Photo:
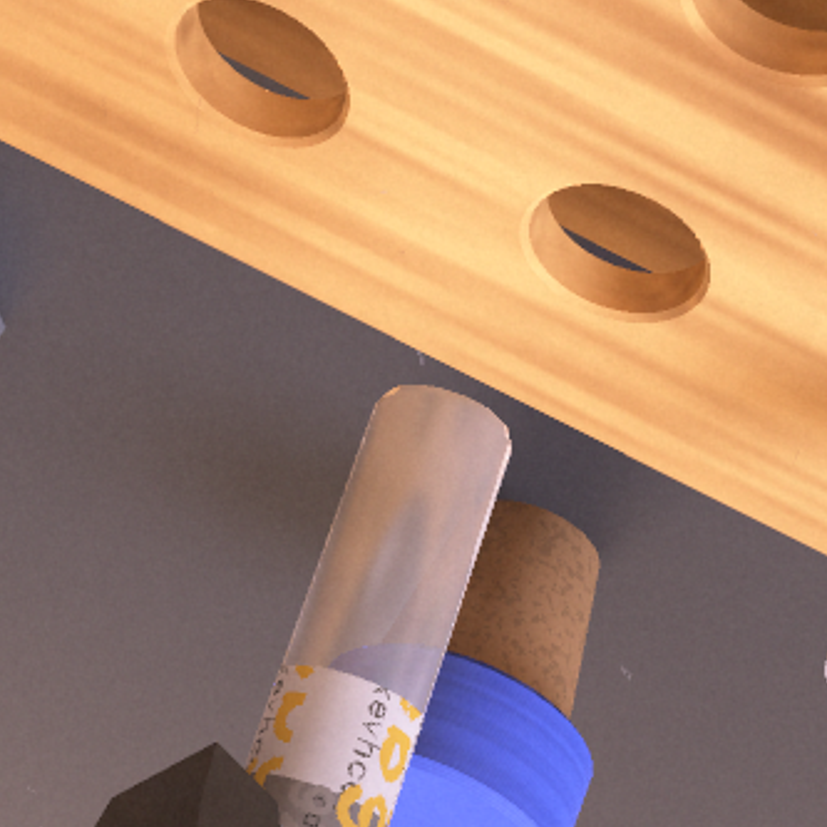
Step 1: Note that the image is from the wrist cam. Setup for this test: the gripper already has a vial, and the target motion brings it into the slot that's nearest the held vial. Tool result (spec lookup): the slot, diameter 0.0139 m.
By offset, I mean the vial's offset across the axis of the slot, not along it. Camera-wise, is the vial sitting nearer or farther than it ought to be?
nearer
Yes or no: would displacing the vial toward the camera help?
No
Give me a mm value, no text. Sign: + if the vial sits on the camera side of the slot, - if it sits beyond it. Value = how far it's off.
4.0
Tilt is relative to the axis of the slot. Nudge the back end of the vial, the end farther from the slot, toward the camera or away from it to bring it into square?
Toward the camera
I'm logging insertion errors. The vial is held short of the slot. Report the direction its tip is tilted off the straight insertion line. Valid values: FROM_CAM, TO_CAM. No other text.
TO_CAM
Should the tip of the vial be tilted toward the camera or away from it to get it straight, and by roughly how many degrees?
Away from the camera, 10°
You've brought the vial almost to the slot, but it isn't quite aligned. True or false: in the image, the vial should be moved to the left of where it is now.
False
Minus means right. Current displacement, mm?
6.5 mm
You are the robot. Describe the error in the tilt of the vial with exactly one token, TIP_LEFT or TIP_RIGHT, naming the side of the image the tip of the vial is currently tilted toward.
TIP_LEFT
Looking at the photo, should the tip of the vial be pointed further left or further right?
It should be pointed further right.
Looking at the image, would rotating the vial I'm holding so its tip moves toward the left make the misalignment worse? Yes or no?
Yes
